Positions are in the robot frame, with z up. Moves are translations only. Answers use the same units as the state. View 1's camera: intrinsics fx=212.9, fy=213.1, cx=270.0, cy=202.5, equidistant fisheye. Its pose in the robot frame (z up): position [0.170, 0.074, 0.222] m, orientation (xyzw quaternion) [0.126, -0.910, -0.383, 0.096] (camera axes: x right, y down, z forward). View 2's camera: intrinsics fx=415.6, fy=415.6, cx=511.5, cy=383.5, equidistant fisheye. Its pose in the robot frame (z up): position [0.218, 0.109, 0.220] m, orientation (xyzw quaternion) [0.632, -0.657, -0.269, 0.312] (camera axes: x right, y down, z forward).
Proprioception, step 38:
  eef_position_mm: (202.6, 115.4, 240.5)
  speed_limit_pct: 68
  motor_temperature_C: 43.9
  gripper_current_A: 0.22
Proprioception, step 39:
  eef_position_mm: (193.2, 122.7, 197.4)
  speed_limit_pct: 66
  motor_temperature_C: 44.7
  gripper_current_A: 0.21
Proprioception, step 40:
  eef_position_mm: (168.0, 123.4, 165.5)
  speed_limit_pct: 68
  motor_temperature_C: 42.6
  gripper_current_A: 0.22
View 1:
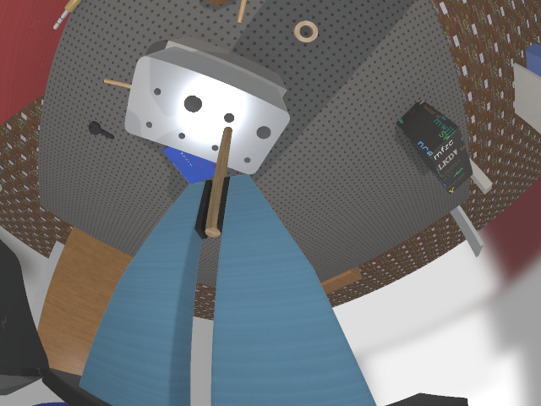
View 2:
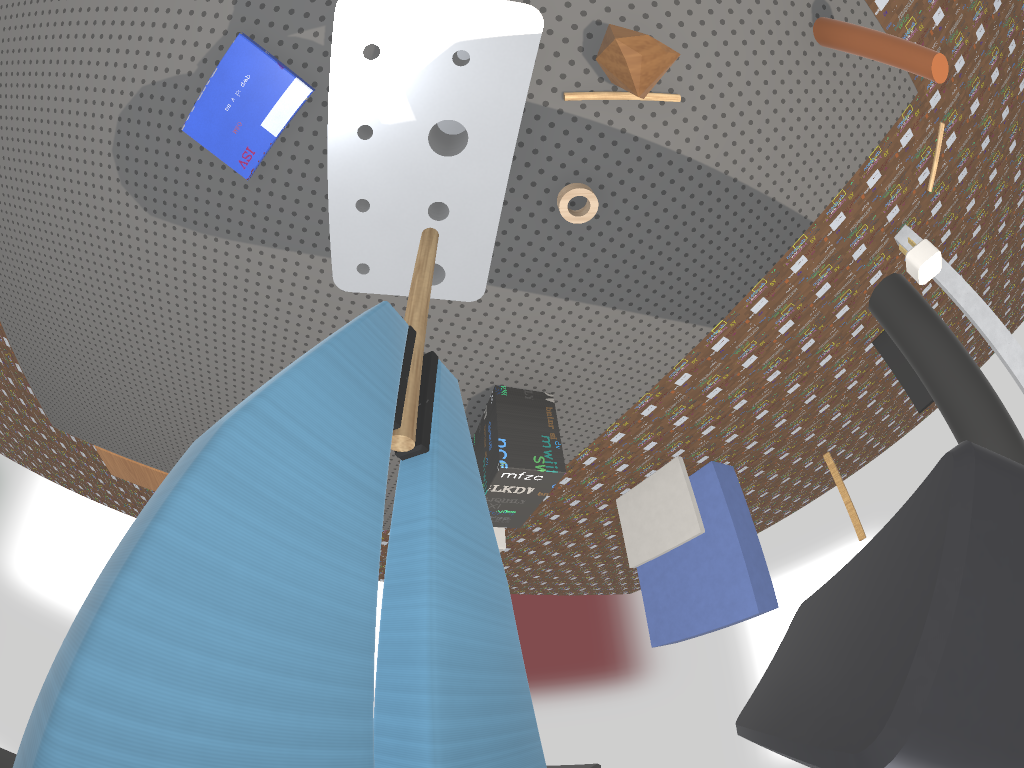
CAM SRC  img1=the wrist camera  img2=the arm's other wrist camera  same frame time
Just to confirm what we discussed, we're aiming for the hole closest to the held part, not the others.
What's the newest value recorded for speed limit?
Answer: 68%
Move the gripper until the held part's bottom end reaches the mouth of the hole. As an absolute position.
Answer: (168.8, 122.1, 152.6)
